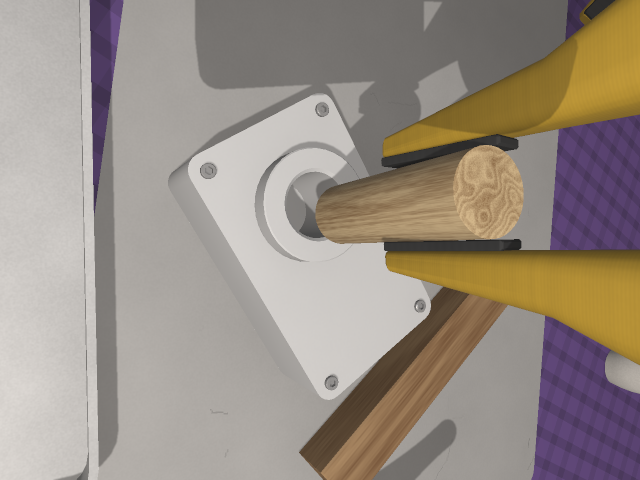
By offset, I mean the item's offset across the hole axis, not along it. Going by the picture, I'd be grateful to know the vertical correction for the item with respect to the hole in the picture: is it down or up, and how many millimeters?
Up, 3.9 mm
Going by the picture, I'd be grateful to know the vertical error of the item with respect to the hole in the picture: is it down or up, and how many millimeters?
Down, 3.9 mm
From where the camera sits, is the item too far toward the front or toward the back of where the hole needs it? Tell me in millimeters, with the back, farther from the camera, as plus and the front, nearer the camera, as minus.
+4.9 mm
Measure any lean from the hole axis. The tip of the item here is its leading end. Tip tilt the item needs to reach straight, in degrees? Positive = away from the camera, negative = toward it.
-3°
